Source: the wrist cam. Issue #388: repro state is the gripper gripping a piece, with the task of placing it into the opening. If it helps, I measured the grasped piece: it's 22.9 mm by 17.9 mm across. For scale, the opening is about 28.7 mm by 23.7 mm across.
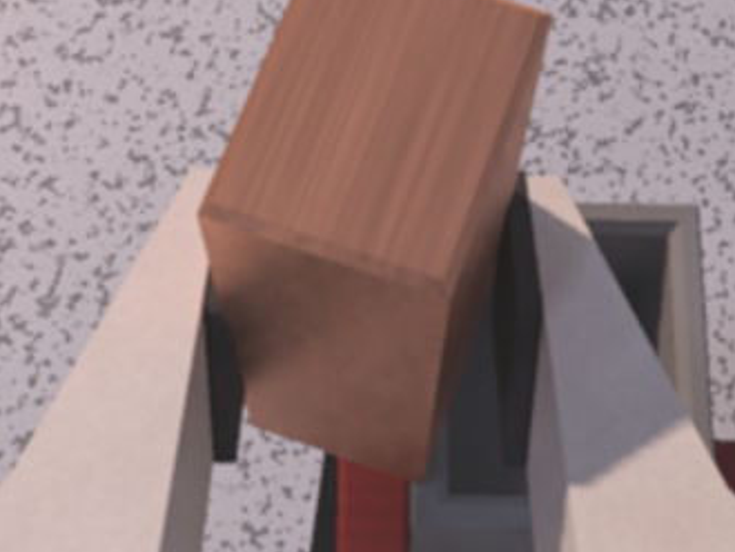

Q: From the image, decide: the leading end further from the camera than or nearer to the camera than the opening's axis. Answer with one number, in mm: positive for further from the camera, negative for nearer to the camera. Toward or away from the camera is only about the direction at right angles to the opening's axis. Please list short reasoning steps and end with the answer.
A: Leading end at x=374, y=355, opening at x=563, y=357
Gap along the axis ≈ 0.2 mm
Pushed straight in, it lands at x=374, y=355
Its miss has a component of 36.1 px nearer to the camera
Scale that way ≈ 9.26 px/mm
Offset = 36.1 / 9.26 = 3.9 mm
Answer: -3.9
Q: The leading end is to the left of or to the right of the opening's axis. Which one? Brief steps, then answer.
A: Leading end at x=374, y=355, opening at x=563, y=357
Gap along the axis ≈ 0.2 mm
Pushed straight in, it lands at x=374, y=355
Its miss has a component of 185.2 px to the left
Scale that way ≈ 9.77 px/mm
Offset = 185.2 / 9.77 = 19.0 mm
Answer: left
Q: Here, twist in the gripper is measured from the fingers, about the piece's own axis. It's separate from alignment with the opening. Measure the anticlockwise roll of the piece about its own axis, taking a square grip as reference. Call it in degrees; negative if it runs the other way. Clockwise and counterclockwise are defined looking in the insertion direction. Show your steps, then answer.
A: Across its leading end, its midline runs from x=300, y=329 to x=449, y=380
Square in the fingers, that would run from x=295, y=353 to x=453, y=356
So it's rolled about 19° clockwise
Answer: -19
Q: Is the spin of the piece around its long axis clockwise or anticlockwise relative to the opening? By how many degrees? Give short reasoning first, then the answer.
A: Across its leading end, its midline runs from x=300, y=329 to x=449, y=380
Matched to the opening, that would run from x=295, y=353 to x=453, y=356
So it's rolled about 19° clockwise
Answer: clockwise, 19°
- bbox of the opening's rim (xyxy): [448, 226, 685, 495]
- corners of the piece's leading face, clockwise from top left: x=336, y=240, x=482, y=288, x=415, y=476, x=263, y=423
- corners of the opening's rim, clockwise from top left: x=448, y=226, x=671, y=230, x=685, y=495, x=448, y=492
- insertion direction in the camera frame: [-0.04, 0.34, 0.94]
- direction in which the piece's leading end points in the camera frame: [-0.04, 0.34, 0.94]
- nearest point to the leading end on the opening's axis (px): x=563, y=356
